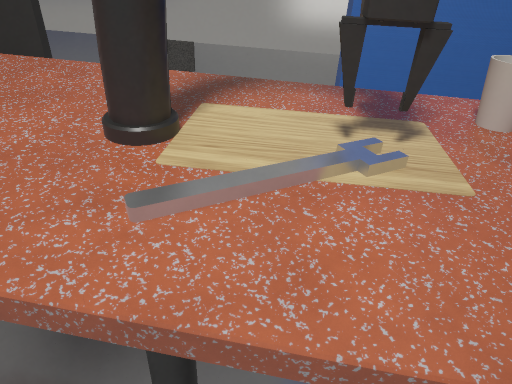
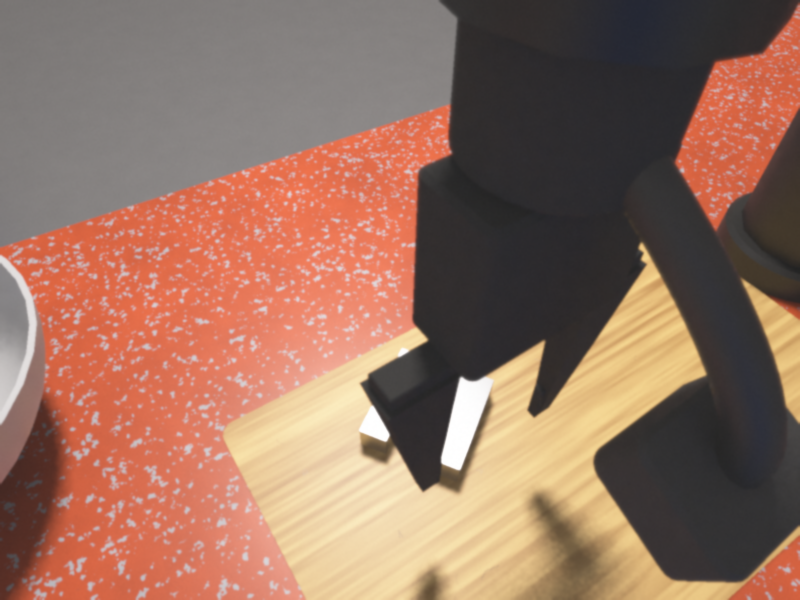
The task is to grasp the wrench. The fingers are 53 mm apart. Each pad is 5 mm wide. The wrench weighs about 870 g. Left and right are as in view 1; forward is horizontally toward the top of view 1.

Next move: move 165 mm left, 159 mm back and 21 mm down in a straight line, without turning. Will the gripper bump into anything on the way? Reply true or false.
false
